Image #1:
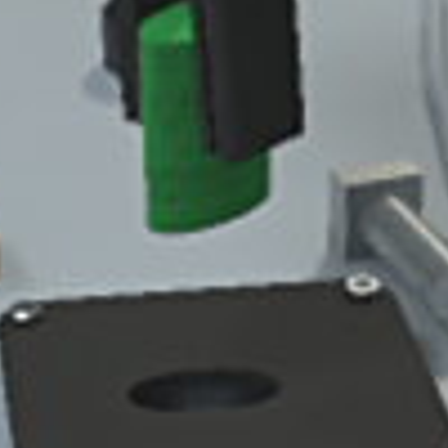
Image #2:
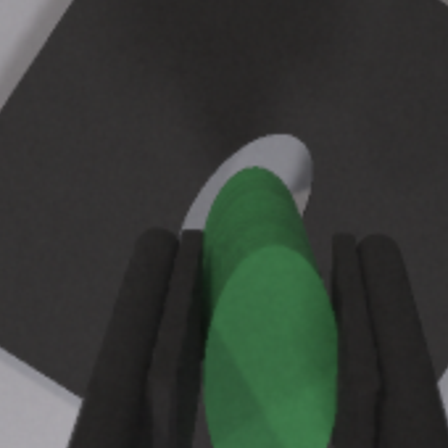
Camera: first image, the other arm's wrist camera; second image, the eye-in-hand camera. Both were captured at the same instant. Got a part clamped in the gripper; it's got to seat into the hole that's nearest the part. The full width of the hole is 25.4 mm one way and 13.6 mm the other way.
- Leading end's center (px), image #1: (209, 205)
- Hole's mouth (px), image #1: (204, 390)
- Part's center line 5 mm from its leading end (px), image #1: (209, 177)
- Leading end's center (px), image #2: (252, 272)
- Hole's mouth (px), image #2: (244, 218)
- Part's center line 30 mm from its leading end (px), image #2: (270, 368)
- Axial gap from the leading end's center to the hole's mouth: 33.1 mm
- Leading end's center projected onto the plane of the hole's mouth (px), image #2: (246, 211)
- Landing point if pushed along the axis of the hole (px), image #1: (209, 389)
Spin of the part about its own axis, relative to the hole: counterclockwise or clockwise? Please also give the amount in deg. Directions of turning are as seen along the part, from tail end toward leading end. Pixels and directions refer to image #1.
Counterclockwise, 33°
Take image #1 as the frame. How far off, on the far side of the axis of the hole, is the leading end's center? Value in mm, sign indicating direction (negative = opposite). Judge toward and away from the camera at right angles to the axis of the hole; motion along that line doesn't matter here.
0.5
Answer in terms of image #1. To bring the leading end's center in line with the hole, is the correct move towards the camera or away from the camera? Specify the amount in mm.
Towards, 0.5 mm
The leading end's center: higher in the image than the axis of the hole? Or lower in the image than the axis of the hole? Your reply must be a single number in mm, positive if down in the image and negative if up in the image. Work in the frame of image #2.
-1.0
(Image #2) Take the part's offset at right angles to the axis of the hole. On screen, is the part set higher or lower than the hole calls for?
higher
